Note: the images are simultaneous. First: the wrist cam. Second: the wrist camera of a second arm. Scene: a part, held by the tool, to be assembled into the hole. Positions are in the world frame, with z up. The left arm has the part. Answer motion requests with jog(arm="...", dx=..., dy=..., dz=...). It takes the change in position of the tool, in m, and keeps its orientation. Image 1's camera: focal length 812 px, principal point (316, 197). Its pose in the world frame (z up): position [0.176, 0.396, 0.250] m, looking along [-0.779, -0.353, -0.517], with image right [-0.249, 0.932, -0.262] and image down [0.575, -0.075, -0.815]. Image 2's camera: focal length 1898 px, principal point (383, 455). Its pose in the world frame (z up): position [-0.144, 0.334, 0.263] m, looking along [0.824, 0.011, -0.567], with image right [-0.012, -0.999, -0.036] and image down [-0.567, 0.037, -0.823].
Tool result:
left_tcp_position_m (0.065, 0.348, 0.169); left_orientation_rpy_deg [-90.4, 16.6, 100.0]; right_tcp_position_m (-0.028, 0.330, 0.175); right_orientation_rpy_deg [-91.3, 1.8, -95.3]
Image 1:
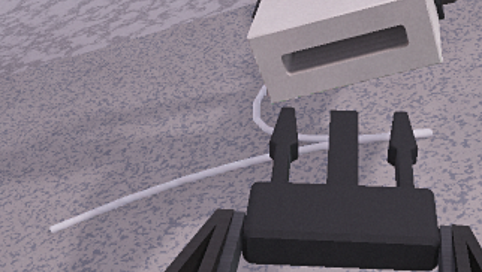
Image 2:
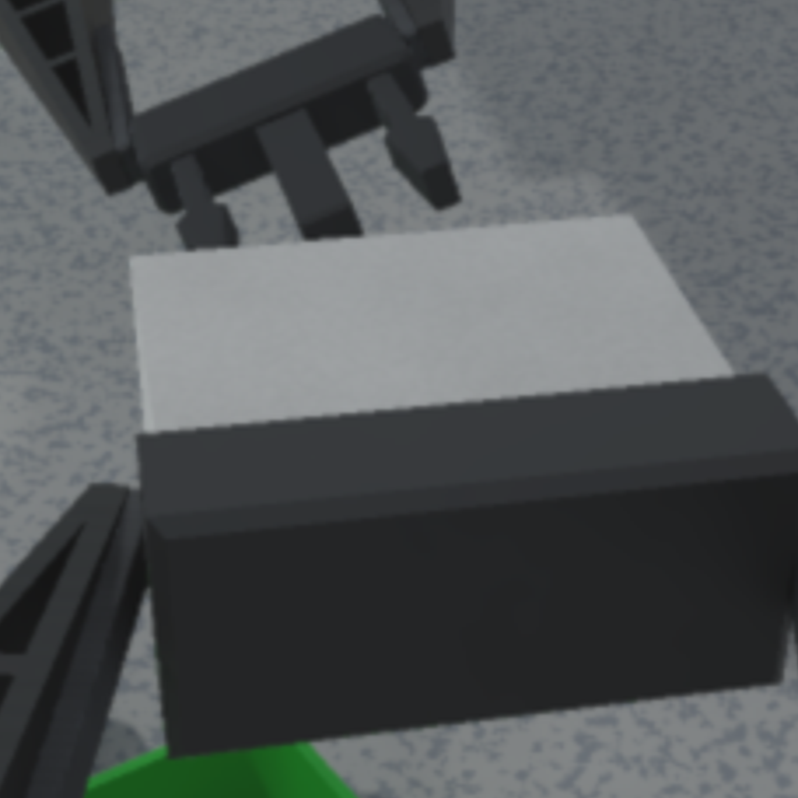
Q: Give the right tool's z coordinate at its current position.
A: 0.175 m
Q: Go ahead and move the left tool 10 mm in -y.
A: jog(arm="left", dx=0.000, dy=-0.010, dz=0.000)
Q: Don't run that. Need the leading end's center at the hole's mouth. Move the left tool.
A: jog(arm="left", dx=-0.027, dy=-0.005, dz=0.004)
